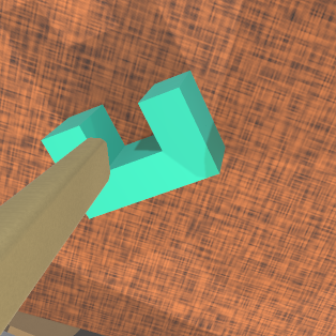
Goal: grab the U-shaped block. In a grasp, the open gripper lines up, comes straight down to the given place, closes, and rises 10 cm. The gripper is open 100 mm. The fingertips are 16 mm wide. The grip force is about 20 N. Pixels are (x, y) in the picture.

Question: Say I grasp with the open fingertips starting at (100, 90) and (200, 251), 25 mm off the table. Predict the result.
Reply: It's held firmly, and lifts cleanly.
